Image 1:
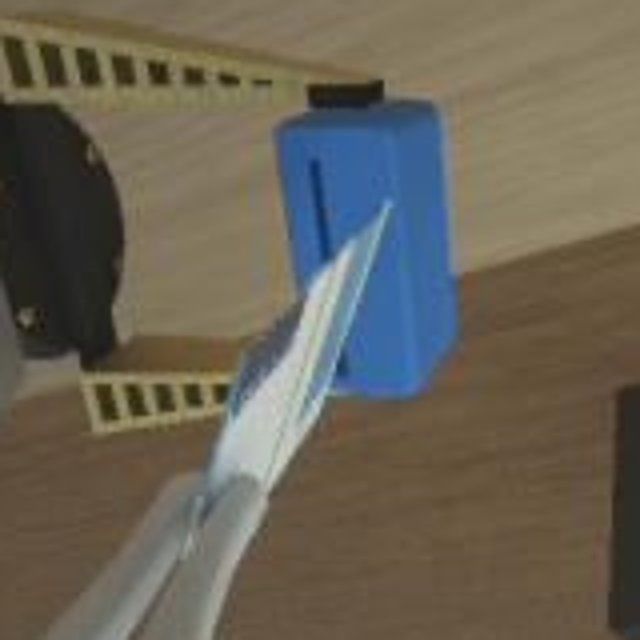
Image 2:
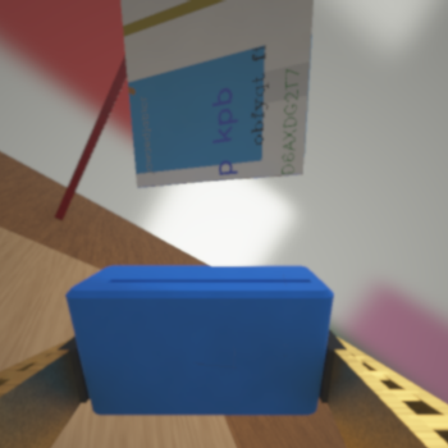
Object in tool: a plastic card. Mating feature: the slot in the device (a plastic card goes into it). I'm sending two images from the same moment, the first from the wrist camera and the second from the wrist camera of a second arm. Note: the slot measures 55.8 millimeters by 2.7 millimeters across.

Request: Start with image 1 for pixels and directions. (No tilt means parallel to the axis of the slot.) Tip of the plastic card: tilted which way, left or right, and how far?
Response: 7° to the left

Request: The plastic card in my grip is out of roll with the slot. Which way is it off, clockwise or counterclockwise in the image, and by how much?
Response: Clockwise, by 23°.

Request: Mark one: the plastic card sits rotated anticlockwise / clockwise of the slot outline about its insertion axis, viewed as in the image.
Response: clockwise

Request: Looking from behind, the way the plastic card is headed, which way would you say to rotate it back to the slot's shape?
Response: Counterclockwise.

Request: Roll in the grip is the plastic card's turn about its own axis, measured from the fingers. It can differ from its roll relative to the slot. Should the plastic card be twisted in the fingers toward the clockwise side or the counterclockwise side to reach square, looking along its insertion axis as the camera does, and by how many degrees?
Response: the counterclockwise side, 23 degrees

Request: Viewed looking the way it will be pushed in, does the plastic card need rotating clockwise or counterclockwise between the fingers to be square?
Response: counterclockwise

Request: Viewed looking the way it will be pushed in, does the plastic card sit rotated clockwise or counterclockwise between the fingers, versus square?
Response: clockwise

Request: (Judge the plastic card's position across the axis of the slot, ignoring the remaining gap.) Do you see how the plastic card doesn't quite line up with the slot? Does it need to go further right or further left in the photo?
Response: It needs to go further left.

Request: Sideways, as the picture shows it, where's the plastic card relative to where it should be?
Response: Too far right
